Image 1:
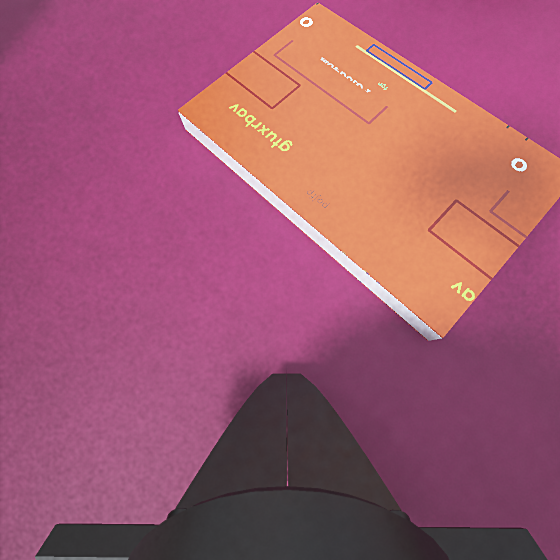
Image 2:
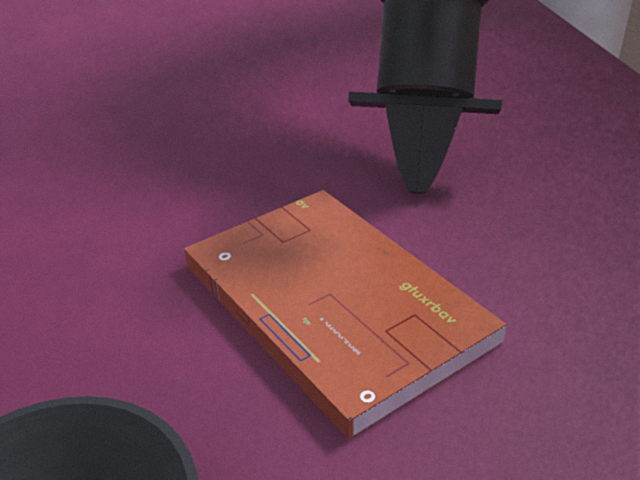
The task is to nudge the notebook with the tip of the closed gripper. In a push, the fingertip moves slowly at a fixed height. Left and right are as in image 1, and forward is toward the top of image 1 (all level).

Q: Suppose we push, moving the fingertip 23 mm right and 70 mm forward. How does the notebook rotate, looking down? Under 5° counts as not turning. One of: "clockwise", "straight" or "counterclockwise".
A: straight

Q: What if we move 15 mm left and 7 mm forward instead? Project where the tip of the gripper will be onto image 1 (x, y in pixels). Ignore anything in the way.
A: (243, 361)

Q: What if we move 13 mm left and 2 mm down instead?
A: (251, 381)

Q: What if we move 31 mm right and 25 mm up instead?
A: (404, 386)

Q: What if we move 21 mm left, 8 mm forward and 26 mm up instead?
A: (209, 356)

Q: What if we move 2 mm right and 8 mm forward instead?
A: (292, 358)
